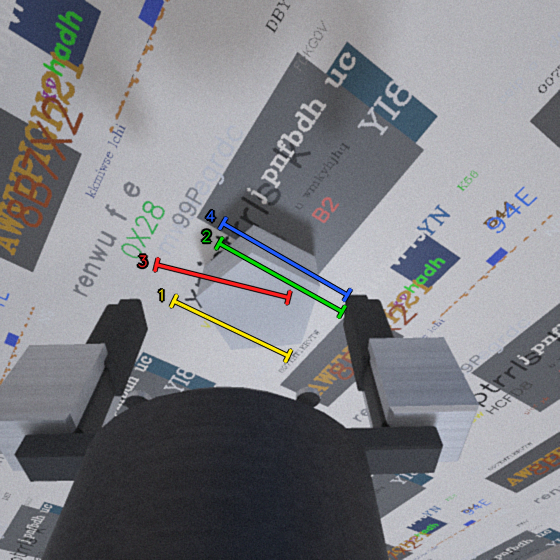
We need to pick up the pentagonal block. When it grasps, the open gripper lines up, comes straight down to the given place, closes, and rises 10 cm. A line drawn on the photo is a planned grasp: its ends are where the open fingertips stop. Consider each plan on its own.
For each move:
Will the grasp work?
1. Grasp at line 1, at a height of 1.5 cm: No
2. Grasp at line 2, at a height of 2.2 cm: Yes
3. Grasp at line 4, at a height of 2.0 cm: Yes
